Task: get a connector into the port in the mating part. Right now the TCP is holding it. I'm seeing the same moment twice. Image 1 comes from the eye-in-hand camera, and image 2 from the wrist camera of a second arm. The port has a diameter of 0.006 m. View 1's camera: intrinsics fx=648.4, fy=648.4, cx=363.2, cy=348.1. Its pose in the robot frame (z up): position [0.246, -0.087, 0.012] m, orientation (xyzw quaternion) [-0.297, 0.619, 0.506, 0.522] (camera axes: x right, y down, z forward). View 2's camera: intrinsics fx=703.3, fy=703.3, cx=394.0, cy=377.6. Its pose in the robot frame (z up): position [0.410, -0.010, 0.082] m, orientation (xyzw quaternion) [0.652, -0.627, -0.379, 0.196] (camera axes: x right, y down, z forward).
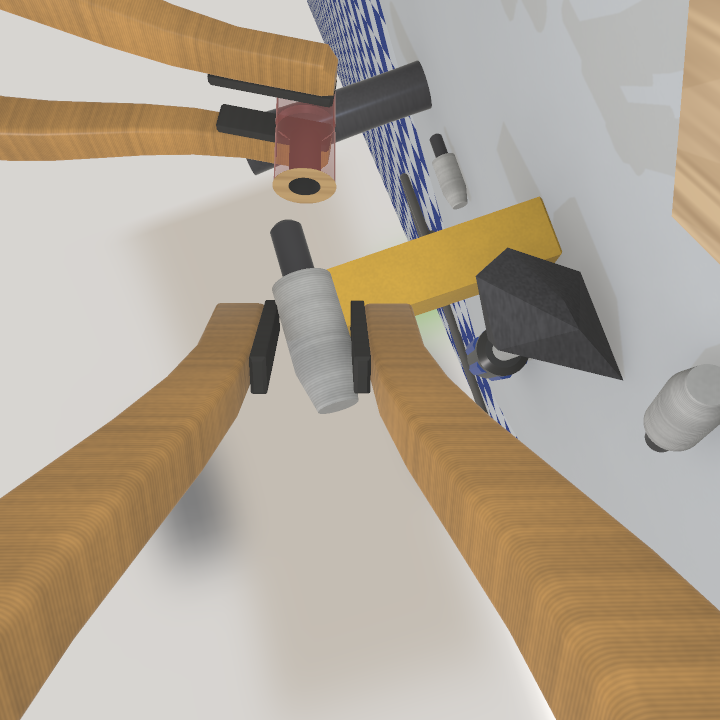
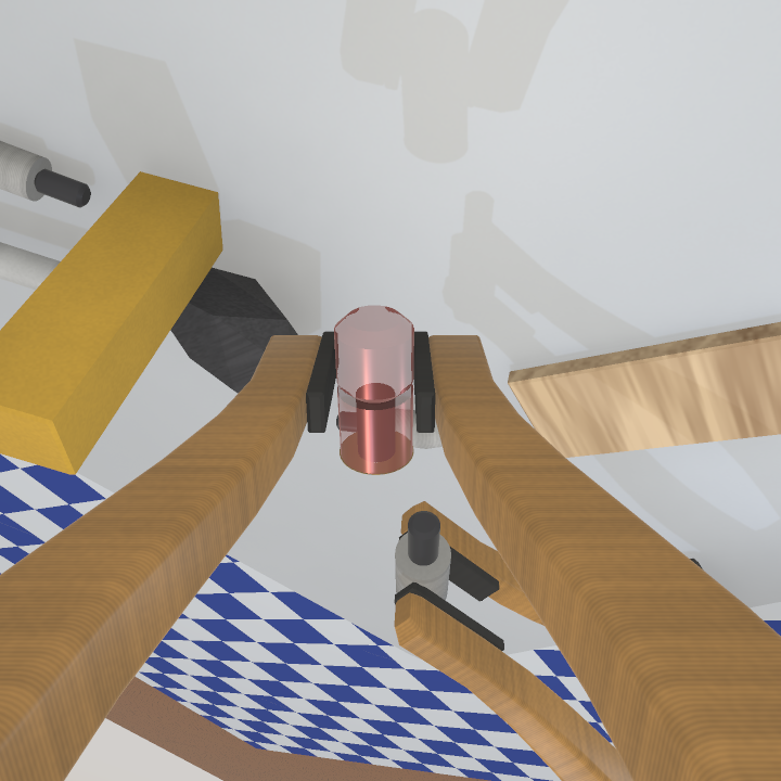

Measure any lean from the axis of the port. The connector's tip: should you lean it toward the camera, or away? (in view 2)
away

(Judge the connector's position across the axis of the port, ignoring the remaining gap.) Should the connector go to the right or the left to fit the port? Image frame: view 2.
It should go to the left.

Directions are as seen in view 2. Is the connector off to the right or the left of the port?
It's off to the right.

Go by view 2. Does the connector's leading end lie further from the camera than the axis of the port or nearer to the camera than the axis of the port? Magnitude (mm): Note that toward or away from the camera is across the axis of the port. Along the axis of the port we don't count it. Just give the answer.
nearer, 3 mm

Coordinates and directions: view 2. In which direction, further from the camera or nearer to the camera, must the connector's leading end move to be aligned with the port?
further
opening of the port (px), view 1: (304, 186)
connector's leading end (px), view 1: (284, 225)
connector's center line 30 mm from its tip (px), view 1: (333, 390)
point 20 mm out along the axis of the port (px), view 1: (302, 284)
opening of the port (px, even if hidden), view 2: (376, 450)
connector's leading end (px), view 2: (424, 522)
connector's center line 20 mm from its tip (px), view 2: (422, 576)
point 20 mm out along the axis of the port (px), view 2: (378, 539)
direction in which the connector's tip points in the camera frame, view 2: [-0.01, -0.66, -0.75]
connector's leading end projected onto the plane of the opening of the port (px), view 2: (425, 463)
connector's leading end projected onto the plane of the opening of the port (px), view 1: (286, 161)
